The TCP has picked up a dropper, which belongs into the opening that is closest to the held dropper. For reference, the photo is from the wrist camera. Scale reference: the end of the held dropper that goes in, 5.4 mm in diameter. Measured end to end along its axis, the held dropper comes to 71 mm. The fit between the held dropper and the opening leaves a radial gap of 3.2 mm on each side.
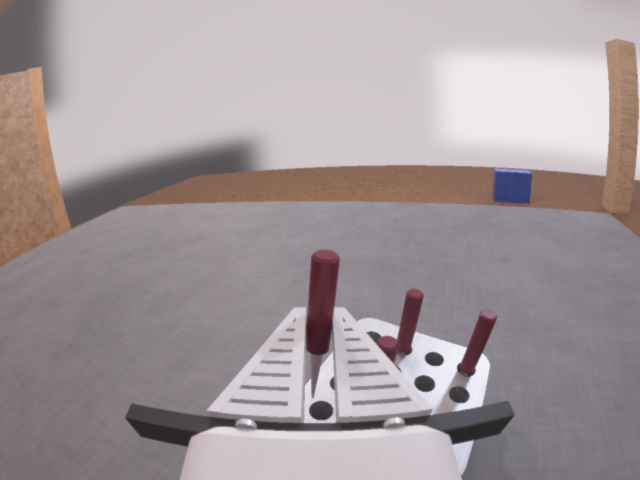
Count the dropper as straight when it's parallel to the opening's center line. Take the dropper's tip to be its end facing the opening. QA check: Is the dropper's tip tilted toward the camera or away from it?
The tip is tilted 4° toward the camera.
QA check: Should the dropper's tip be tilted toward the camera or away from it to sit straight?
The tip should be tilted 4° away from the camera.
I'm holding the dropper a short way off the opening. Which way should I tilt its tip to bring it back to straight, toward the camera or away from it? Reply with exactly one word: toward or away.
away
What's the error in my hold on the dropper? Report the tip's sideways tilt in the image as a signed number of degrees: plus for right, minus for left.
-4°
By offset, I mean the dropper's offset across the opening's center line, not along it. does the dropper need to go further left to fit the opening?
no
